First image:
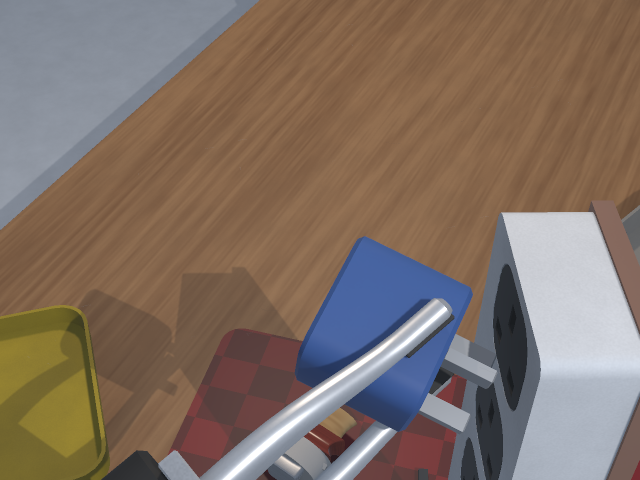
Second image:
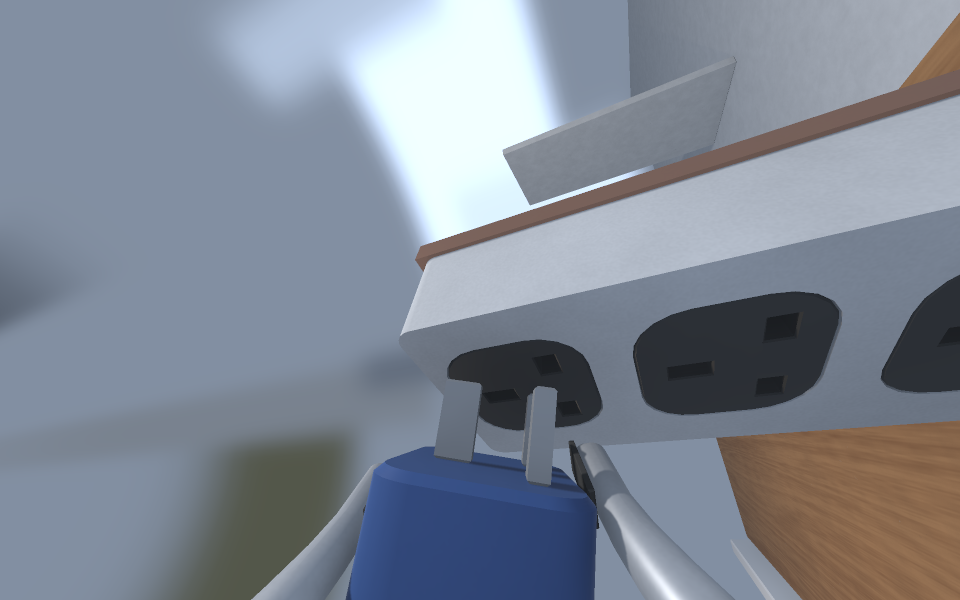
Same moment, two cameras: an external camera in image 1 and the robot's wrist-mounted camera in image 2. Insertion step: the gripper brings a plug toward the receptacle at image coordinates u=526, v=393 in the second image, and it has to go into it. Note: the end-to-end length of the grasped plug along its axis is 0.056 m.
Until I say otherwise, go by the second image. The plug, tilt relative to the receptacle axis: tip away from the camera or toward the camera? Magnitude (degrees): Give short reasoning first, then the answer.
If it were straight, the plug would be seen about 58° from end-on
It's seen about 86° from end-on
Its back end leans 86 - 58 = 28° away from the camera, so its tip points toward the camera
Answer: toward, 28°
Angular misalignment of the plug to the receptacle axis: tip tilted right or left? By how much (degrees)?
right, 4°
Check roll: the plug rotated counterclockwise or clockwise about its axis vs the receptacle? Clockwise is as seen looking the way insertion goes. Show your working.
Across its tip, its midline runs from (448, 379) to (548, 393)
Matched to the receptacle, that would run from (454, 381) to (546, 391)
So it's rolled about 23° clockwise
Answer: clockwise
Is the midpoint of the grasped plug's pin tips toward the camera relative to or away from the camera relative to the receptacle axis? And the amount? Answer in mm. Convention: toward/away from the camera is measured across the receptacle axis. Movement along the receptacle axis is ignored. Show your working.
The second image: tip at (497, 386), receptacle at (526, 393)
The first image: tip at (486, 386), receptacle at (508, 336)
Let g be the gap along the axis, d the offset away from the second image's camera, and s the offset to the right in the second image
s ≈ -7.2 mm
In the second image it looks -1.2 mm out along the axis: 0.85 g + 0.52 d + 0.02 s = -1.2
In the first image it looks 15.4 mm across the axis (down is positive): -0.94 d + 0.33 s = 15.4
Solving: g = 10.3 mm, d = -18.9 mm
Answer: toward, 18.9 mm
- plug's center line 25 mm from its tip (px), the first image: (413, 350)
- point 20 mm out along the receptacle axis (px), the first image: (447, 337)
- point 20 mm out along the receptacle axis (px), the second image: (525, 466)
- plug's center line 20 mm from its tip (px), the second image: (485, 483)
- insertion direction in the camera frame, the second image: [0.11, -0.68, 0.72]
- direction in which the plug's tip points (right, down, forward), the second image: [0.14, -0.94, 0.31]
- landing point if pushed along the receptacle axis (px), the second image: (500, 350)
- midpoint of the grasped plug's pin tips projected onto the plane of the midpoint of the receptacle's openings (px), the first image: (520, 386)
